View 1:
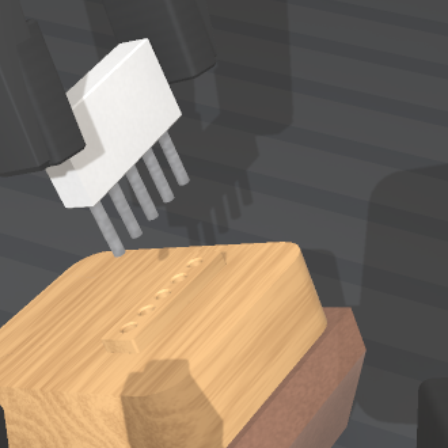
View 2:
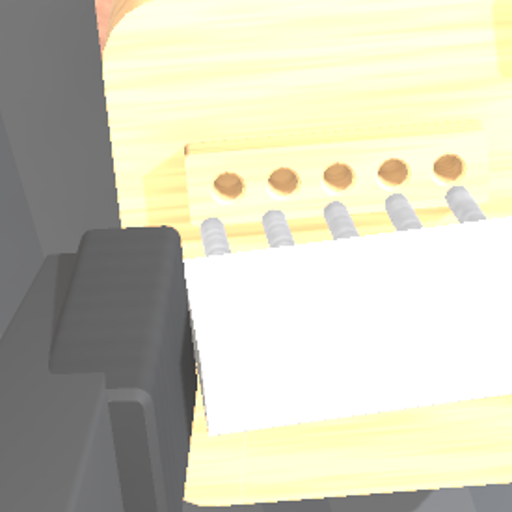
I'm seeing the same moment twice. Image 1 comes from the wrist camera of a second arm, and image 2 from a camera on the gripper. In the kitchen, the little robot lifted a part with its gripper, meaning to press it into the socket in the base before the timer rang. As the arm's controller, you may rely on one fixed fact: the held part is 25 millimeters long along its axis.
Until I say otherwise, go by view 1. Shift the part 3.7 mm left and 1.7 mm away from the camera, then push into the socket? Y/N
No. Swing the part's rear end 2° right and 5° away from the camera, pivoting on its leading end. Then make that move, and guide it straight in.
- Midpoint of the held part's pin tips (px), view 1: [153, 216]
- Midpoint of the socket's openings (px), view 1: [162, 293]
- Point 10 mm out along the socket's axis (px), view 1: [140, 243]
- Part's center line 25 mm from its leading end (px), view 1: [88, 84]
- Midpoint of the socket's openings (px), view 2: [338, 179]
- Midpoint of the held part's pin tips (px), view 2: [335, 212]
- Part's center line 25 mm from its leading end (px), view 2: [404, 368]
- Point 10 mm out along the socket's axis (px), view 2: [349, 228]
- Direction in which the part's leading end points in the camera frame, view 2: [-0.10, -0.34, 0.93]
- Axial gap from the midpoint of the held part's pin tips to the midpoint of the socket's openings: 14.1 mm
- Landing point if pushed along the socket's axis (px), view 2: [320, 143]
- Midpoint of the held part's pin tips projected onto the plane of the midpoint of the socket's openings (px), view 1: [184, 289]
